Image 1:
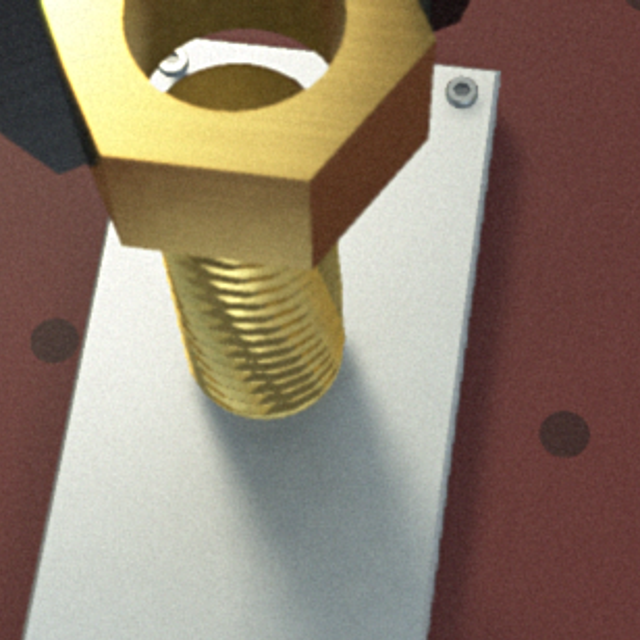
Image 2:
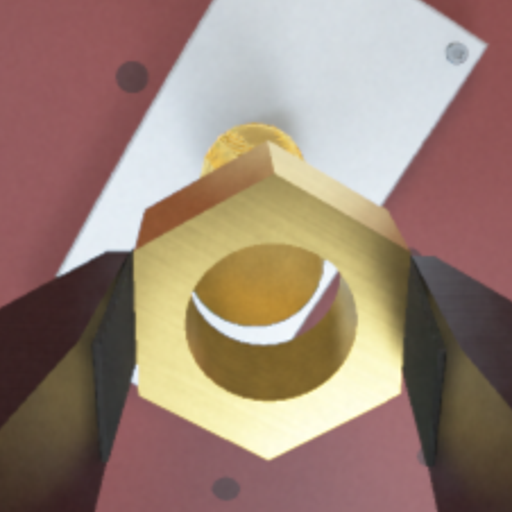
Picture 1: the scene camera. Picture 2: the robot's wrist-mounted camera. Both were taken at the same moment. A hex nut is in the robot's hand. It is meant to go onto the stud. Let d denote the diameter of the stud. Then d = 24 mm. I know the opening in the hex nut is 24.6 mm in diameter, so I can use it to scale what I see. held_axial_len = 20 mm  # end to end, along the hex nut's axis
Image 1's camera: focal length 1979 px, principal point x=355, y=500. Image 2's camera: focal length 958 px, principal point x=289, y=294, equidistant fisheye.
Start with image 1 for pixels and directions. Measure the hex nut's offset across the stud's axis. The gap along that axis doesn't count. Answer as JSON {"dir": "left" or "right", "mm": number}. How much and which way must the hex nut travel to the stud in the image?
{"dir": "left", "mm": 1.6}
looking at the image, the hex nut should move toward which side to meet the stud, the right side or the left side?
the left side
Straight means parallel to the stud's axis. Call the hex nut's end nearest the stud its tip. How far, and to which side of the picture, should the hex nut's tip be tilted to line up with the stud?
2° to the right
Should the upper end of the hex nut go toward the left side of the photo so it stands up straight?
Yes
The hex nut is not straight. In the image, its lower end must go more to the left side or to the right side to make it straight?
right
